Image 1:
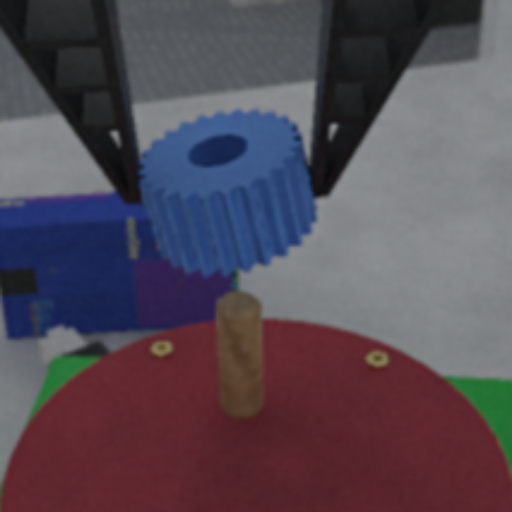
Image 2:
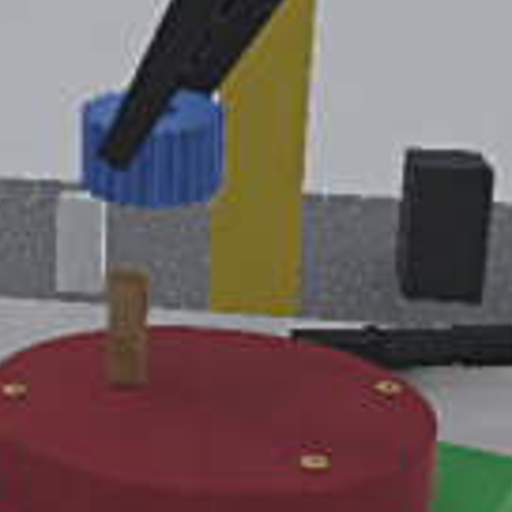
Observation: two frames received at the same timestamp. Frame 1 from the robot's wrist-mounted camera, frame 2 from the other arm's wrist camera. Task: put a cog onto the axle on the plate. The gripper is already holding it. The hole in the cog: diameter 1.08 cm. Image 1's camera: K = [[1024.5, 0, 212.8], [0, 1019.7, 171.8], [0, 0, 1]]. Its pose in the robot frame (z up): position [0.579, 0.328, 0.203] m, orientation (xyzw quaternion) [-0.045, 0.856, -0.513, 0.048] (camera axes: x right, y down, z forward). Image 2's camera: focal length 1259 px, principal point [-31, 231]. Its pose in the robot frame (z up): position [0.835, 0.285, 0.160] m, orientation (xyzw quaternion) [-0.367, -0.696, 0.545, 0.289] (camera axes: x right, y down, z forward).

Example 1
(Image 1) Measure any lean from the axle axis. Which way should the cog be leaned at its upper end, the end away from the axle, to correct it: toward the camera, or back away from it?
Back away from it
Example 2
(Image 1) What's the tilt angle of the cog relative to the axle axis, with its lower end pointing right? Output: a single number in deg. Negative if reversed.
11
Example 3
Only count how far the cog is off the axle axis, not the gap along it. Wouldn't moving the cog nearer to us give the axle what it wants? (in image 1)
No
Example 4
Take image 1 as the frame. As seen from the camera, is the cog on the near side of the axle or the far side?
near
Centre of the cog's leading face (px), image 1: [237, 225]
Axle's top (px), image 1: [238, 300]
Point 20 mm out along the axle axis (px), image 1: [235, 211]
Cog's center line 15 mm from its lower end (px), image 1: [219, 155]
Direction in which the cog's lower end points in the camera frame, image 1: [0.22, 0.84, 0.50]
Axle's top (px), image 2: [128, 267]
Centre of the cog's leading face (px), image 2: [150, 181]
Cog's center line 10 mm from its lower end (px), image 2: [151, 137]
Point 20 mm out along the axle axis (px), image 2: [131, 177]
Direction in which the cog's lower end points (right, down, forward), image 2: [0.04, 0.91, 0.42]
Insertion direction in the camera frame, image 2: [0.00, 0.97, 0.24]
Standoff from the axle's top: 19.4 mm
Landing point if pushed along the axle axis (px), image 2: [147, 269]
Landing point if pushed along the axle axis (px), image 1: [239, 312]
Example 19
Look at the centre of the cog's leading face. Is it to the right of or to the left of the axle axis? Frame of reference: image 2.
Right
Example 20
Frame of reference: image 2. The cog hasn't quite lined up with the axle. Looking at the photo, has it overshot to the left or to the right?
It has overshot to the right.
